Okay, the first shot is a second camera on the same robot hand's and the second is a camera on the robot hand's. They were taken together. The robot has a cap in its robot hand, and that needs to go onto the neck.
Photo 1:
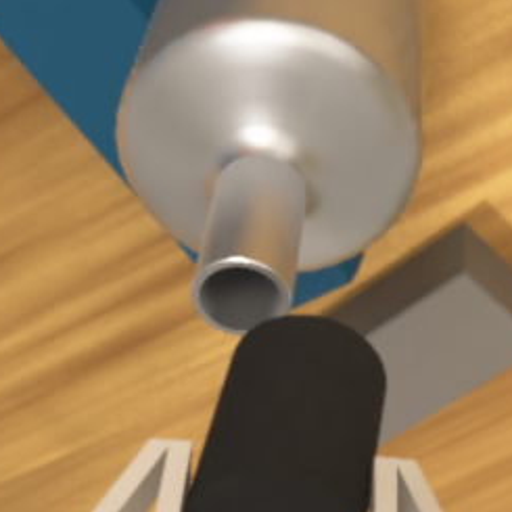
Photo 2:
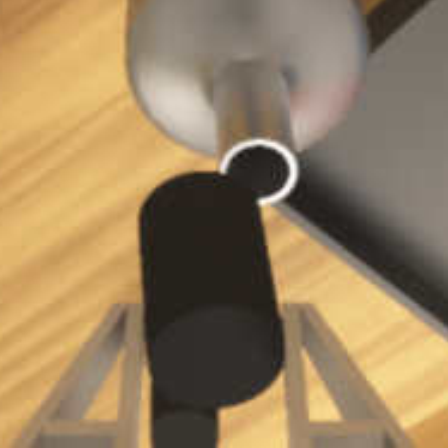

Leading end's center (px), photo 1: (308, 376)
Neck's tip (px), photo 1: (240, 299)
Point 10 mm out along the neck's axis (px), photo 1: (227, 367)
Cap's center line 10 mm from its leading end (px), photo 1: (292, 446)
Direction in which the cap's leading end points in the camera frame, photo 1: [0.08, -0.58, 0.81]
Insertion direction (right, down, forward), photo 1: [0.02, -0.64, 0.77]
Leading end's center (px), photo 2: (199, 218)
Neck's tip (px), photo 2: (258, 172)
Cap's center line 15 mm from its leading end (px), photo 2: (211, 312)
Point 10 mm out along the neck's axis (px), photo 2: (262, 223)
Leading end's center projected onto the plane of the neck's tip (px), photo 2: (197, 170)
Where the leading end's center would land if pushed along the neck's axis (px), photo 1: (316, 311)

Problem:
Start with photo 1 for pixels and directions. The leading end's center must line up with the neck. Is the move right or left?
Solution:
Left

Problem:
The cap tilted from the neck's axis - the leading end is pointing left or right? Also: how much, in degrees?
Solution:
4° right

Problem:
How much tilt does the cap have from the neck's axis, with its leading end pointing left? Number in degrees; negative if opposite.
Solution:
-4

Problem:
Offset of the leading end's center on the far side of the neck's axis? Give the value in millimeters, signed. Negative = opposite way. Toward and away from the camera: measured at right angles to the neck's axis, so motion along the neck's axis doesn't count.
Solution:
+0.1

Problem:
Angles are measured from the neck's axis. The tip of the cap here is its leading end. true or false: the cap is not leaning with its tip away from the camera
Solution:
false

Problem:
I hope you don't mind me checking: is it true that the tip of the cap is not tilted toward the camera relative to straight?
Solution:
Yes
